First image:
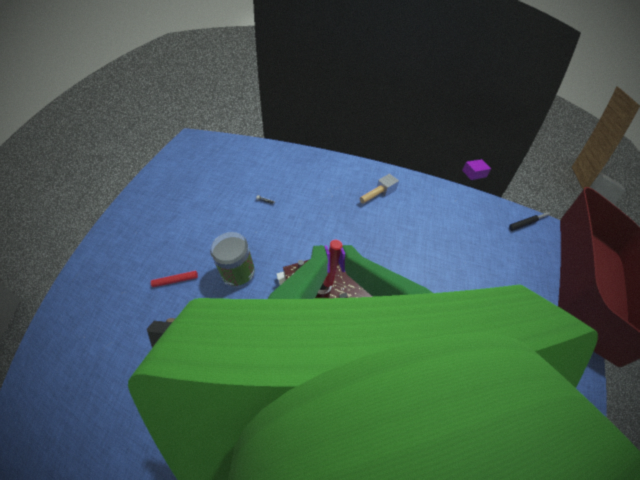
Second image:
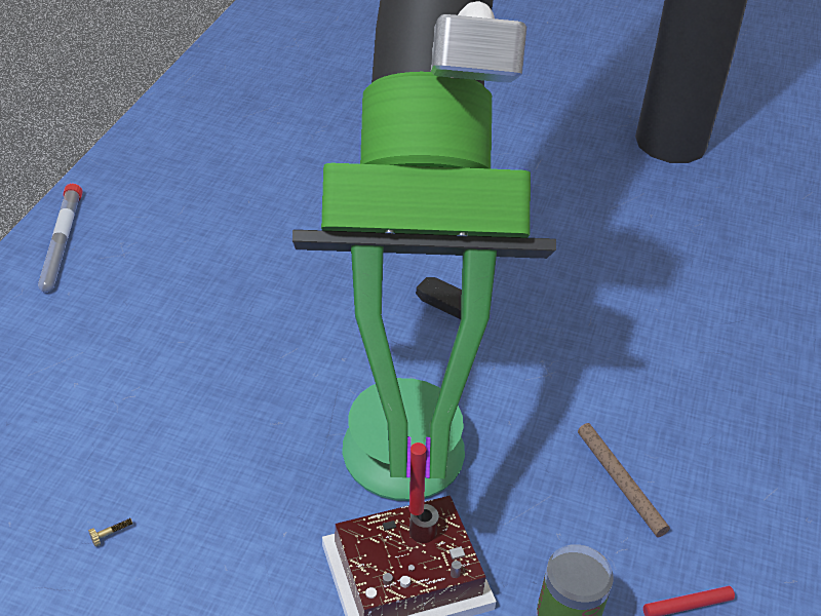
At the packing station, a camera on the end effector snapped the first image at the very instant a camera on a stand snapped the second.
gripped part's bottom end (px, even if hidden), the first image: (328, 282)
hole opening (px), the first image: (321, 285)
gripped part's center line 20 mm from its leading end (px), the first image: (331, 268)
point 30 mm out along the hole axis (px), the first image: (323, 263)
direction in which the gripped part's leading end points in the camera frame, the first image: [-0.08, 0.59, 0.80]
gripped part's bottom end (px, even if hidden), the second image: (416, 510)
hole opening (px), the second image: (424, 515)
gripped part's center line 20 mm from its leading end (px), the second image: (417, 485)
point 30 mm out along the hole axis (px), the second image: (428, 478)
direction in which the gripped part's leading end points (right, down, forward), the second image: [-0.01, 0.73, 0.69]
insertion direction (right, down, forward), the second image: [-0.05, 0.72, 0.69]
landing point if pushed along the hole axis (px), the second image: (416, 515)
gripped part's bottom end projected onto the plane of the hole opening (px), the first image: (327, 285)

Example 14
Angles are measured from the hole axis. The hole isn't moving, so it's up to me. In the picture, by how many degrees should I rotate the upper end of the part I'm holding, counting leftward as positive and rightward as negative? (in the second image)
-2°

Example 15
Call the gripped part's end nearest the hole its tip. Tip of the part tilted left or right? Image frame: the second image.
Right

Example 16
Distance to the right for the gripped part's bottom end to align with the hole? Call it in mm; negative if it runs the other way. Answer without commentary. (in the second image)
4

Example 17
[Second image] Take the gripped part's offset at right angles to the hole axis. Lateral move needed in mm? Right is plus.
4 mm
